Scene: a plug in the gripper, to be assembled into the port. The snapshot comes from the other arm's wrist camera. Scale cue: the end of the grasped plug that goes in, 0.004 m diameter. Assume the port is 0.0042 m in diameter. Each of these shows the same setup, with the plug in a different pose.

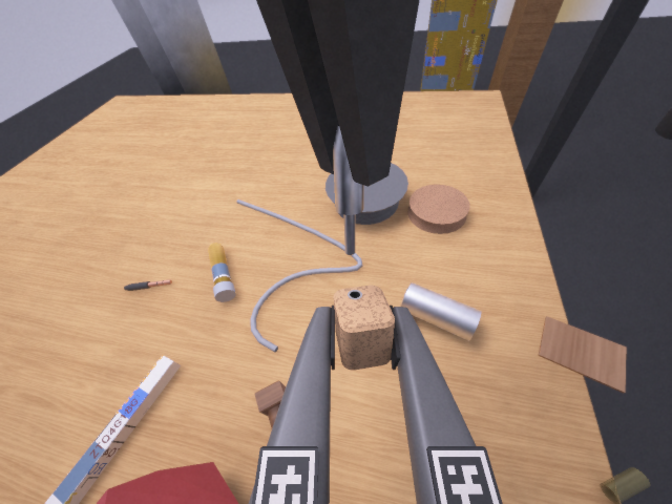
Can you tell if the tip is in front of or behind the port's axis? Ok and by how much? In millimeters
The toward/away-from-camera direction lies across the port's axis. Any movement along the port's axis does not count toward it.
Behind, 3.0 mm

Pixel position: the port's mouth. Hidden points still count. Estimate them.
[355, 294]

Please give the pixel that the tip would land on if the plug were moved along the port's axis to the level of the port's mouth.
[350, 289]

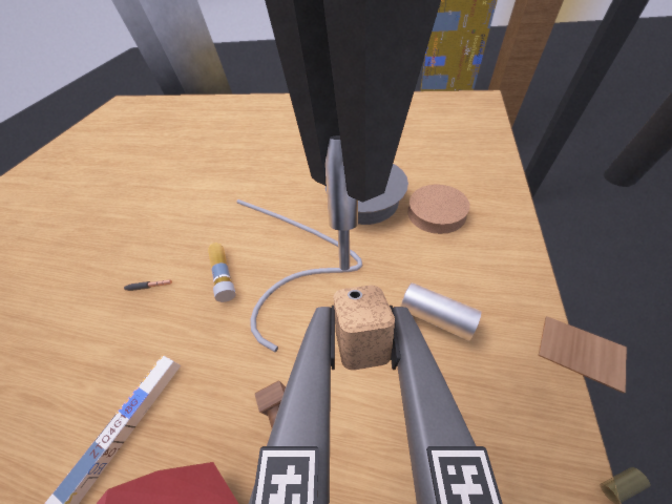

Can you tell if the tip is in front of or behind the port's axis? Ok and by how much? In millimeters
In front, 3.4 mm

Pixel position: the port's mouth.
[355, 294]

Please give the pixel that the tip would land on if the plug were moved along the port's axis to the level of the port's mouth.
[345, 300]

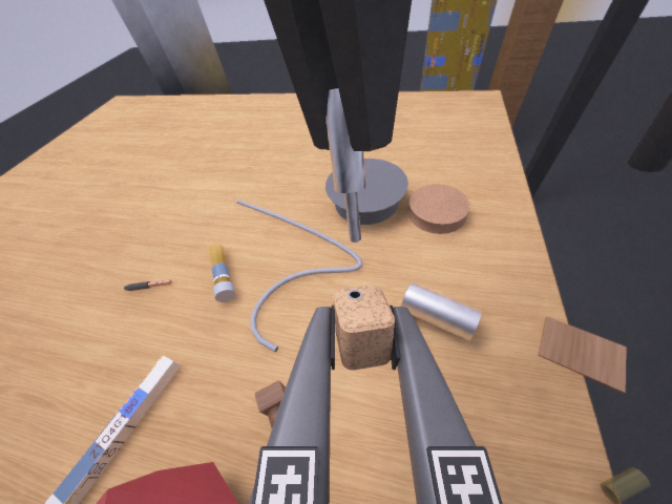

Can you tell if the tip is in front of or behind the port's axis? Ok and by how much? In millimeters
In front, 4.1 mm

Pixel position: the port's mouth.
[355, 294]

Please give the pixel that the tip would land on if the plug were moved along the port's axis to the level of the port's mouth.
[355, 301]

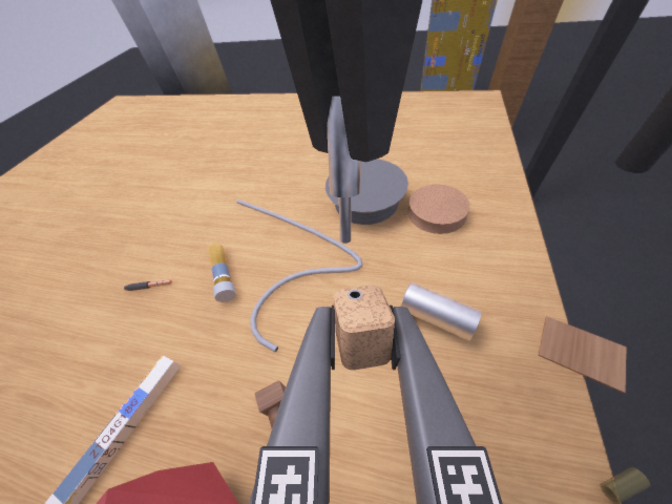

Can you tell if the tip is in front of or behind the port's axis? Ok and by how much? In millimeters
In front, 1.0 mm

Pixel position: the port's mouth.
[355, 294]

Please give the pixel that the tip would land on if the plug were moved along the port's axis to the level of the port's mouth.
[347, 296]

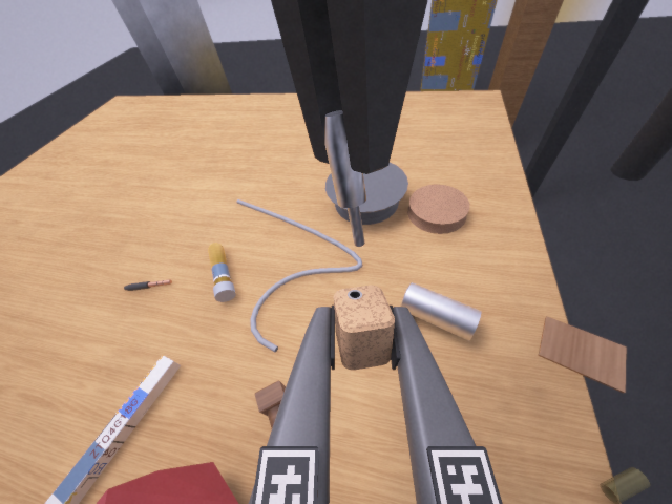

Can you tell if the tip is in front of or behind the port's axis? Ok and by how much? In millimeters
Behind, 2.2 mm

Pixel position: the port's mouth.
[355, 294]

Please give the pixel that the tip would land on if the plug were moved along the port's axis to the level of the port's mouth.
[359, 291]

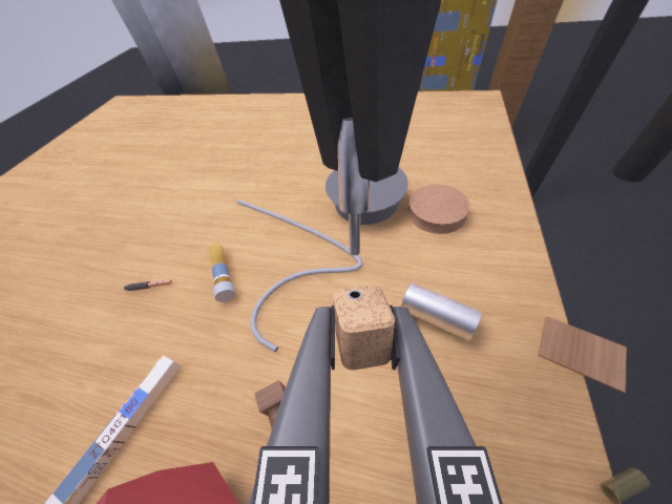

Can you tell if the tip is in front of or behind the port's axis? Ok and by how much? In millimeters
0.0 mm

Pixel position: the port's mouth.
[355, 294]

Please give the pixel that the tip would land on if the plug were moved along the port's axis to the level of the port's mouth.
[355, 294]

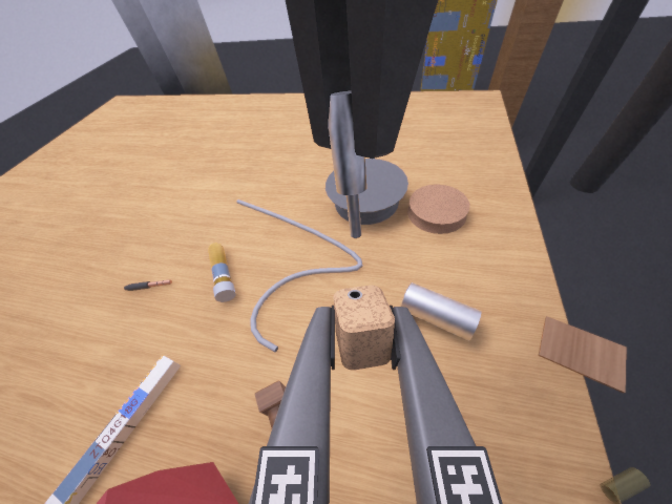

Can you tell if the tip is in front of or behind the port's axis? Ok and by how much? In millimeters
Behind, 0.8 mm

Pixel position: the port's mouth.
[355, 294]

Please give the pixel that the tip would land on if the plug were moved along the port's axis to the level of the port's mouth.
[356, 293]

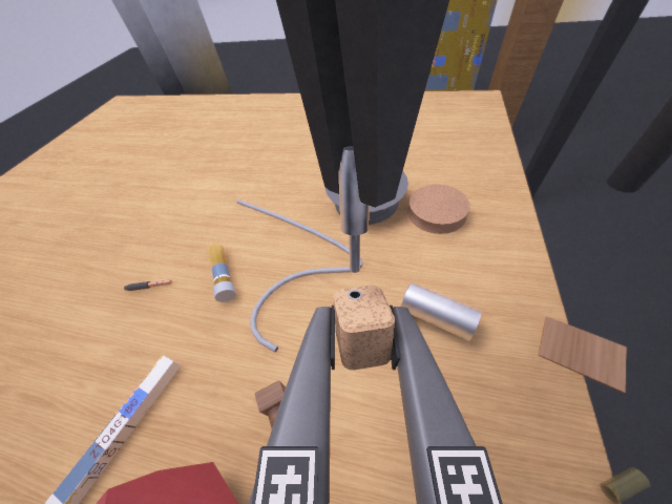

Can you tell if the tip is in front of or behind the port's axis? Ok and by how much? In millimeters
Behind, 0.1 mm

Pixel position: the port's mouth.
[355, 294]

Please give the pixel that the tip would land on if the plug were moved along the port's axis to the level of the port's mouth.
[355, 294]
